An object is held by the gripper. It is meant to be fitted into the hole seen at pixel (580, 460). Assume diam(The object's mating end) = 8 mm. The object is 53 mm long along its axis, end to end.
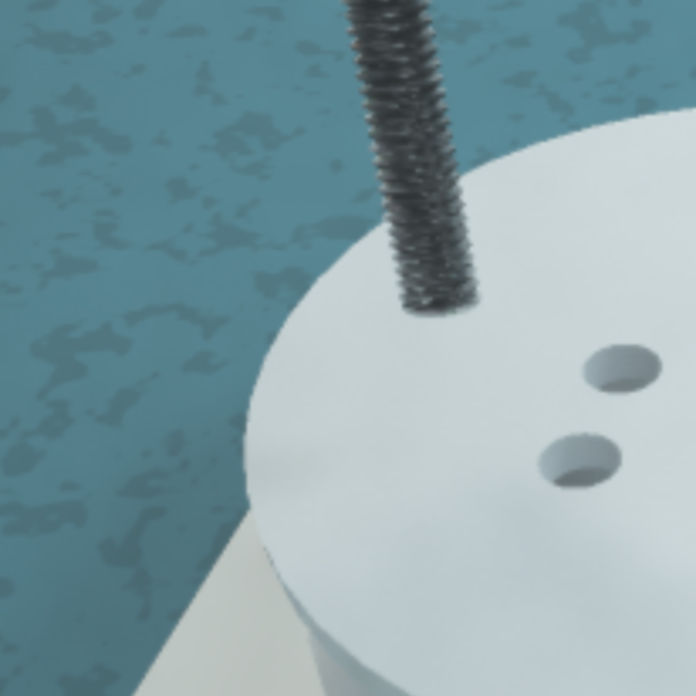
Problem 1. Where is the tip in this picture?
[442, 306]

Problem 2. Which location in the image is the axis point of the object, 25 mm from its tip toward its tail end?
[392, 36]

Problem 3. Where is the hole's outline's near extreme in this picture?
[587, 487]

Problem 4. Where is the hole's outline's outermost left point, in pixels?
[538, 468]

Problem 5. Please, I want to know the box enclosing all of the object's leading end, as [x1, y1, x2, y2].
[402, 294, 481, 318]

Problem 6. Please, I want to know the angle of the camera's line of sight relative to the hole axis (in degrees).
50°

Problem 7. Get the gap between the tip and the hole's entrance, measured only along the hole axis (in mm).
16.7 mm

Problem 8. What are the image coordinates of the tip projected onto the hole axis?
[554, 329]

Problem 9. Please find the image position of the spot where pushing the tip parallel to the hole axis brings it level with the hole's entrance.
[476, 436]

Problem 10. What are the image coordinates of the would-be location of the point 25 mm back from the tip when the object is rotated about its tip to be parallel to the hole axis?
[380, 67]

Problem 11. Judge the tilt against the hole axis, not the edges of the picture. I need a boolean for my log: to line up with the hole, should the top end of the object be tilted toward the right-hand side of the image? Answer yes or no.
no

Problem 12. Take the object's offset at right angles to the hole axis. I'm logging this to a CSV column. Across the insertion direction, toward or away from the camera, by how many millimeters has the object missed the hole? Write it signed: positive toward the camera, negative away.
-6.9

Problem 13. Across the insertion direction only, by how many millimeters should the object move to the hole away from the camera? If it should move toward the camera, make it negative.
-6.9 mm

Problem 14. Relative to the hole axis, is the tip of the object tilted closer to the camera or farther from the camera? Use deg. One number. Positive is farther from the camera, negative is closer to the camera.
-18
